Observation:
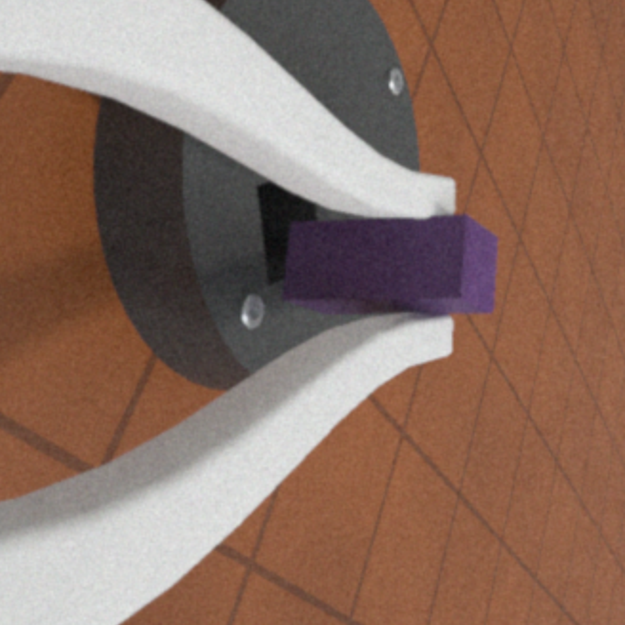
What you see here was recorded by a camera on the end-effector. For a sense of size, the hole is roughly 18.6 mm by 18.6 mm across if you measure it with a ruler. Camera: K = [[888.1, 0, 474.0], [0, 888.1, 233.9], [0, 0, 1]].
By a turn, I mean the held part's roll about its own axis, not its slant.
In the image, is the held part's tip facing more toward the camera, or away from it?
Away
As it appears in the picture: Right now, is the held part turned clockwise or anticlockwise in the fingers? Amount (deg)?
14 deg clockwise
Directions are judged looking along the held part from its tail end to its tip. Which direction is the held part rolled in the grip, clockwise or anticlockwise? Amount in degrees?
14 deg clockwise
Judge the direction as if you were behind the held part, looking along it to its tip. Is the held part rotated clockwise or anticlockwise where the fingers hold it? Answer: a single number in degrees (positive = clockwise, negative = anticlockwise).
14
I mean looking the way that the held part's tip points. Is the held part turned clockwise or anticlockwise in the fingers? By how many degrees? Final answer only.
14 deg clockwise
